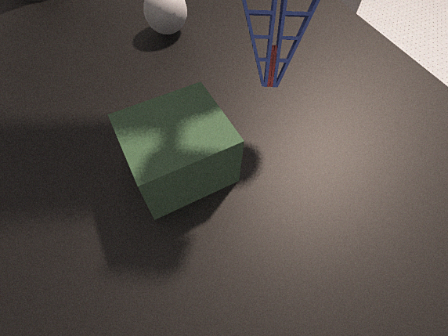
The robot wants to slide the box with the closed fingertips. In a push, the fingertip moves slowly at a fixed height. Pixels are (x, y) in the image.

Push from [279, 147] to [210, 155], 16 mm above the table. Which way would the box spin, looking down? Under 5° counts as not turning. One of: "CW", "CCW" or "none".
none
